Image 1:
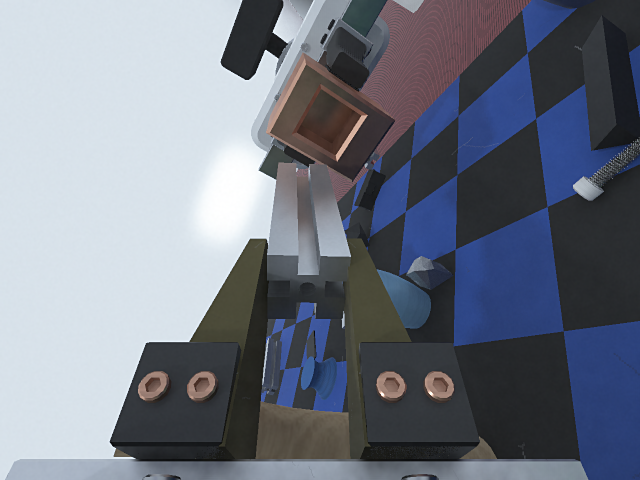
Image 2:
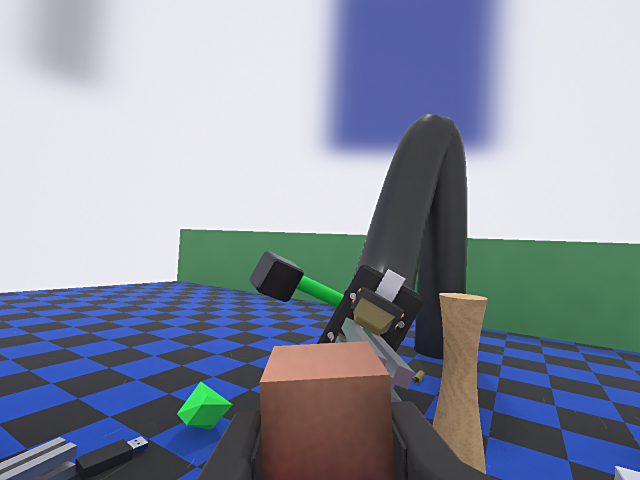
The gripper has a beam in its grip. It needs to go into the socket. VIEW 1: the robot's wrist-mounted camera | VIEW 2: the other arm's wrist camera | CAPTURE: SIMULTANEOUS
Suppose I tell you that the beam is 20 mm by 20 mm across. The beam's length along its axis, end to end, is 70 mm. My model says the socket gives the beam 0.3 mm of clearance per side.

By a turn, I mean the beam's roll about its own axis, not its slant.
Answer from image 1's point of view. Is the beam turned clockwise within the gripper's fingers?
Yes
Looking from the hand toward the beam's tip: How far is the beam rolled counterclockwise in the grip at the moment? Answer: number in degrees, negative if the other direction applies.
-4.0
